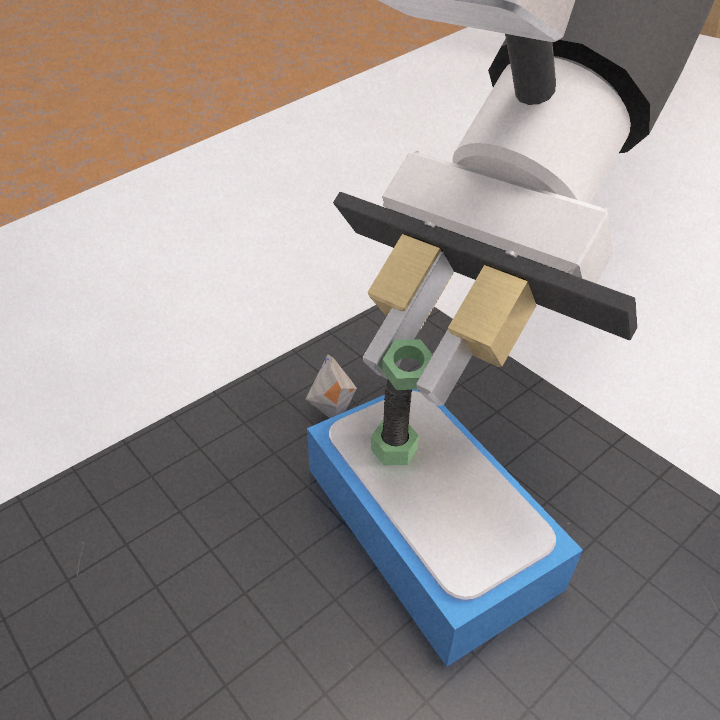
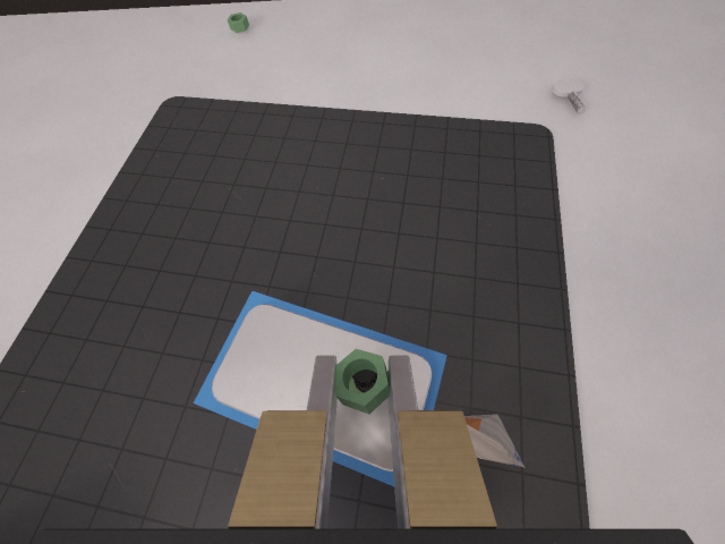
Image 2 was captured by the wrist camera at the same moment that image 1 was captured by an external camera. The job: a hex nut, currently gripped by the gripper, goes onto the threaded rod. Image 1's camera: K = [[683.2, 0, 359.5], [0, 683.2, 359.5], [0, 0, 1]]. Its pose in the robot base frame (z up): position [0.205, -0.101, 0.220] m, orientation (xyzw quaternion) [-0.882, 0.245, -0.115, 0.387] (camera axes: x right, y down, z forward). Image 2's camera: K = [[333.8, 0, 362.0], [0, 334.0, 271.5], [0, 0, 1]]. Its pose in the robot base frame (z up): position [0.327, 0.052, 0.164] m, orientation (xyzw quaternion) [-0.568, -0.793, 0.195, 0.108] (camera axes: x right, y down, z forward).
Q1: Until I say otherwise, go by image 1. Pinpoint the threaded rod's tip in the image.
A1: (398, 385)

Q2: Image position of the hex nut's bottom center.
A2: (407, 370)

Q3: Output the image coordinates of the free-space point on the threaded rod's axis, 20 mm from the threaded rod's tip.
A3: (401, 343)

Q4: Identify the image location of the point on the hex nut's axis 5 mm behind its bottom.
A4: (408, 363)

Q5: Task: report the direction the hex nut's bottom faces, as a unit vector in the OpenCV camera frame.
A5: [0.02, 0.53, 0.85]

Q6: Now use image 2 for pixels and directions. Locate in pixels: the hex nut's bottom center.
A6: (365, 385)

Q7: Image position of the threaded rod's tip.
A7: (363, 367)

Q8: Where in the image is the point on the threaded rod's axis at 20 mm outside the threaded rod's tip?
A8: (360, 355)

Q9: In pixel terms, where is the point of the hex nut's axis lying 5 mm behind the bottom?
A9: (362, 379)

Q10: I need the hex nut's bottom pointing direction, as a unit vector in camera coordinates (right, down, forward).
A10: [0.20, 0.62, 0.76]

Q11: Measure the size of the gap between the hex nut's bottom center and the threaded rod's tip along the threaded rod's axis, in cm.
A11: 0.24 cm

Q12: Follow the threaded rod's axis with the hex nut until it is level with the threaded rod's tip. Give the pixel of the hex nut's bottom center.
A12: (365, 386)

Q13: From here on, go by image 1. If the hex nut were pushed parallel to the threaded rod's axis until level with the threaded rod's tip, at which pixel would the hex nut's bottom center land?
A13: (407, 375)

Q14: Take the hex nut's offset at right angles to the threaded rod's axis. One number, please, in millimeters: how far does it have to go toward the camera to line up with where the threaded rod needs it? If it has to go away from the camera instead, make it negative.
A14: +5.4 mm

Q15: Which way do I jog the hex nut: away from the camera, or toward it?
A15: toward

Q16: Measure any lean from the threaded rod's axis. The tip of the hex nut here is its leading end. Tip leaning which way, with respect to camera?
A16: Away from the camera.

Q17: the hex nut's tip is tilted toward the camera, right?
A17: no
